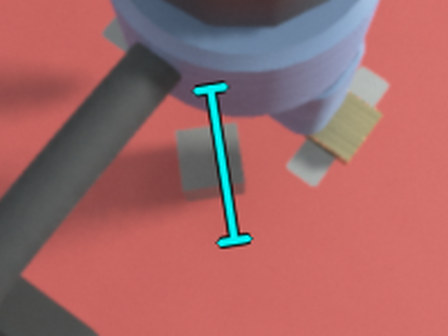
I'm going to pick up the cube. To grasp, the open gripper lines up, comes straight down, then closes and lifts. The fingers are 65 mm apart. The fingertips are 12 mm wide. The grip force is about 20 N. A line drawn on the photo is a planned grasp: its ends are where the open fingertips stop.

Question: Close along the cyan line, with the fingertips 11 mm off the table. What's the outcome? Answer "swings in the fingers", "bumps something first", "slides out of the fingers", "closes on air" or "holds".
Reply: holds
